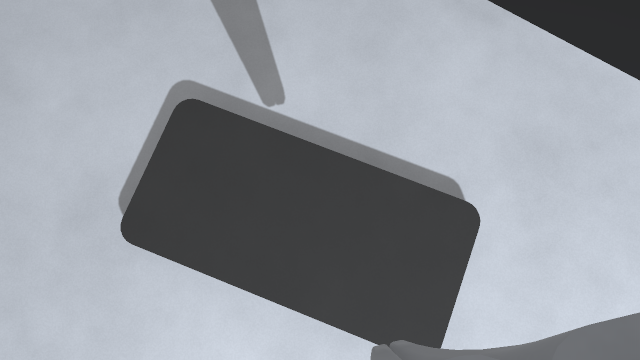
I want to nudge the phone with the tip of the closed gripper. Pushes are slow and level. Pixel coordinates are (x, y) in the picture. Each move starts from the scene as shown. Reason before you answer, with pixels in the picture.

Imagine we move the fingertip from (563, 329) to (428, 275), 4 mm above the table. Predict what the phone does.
Center of mass: (301, 223)
Looking along the push, its line passes 1 mm left of the center of mass.
That leaves almost no lever to turn it.
Answer: It slides along with almost no turn.

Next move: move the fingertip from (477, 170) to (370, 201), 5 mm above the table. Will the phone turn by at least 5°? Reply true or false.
Center of mass: (301, 223)
Looking along the push, its line passes 1 mm right of the center of mass.
The fingertip meets that side 53° from head-on, so it slides along it, and the force ends up left of the center of mass.
That turns it clockwise.
Answer: true

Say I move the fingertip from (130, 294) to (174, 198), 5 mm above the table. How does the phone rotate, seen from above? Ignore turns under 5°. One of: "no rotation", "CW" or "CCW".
Center of mass: (301, 223)
Looking along the push, its line passes 58 mm left of the center of mass.
Pushing on the left turns it clockwise.
Answer: CW

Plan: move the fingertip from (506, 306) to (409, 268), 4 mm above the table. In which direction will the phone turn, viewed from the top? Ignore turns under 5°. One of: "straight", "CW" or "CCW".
Center of mass: (301, 223)
Looking along the push, its line passes 1 mm left of the center of mass.
That leaves almost no lever to turn it.
Answer: straight

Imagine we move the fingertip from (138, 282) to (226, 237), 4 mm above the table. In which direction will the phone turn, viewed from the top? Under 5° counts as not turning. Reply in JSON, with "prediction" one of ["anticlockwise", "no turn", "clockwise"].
Center of mass: (301, 223)
Looking along the push, its line passes 10 mm left of the center of mass.
Pushing on the left turns it clockwise.
Answer: {"prediction": "clockwise"}

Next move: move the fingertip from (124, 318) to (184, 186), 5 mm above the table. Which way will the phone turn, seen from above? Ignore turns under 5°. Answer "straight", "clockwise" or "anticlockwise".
Center of mass: (301, 223)
Looking along the push, its line passes 56 mm left of the center of mass.
Pushing on the left turns it clockwise.
Answer: clockwise

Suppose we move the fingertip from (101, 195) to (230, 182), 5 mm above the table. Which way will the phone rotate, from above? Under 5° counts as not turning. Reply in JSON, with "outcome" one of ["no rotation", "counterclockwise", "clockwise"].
Center of mass: (301, 223)
Looking along the push, its line passes 22 mm left of the center of mass.
Pushing on the left turns it clockwise.
Answer: {"outcome": "clockwise"}

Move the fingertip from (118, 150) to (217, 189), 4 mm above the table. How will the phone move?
Center of mass: (301, 223)
The line of the push goes through the center of mass.
That leaves almost no lever to turn it.
Answer: It slides along with almost no turn.
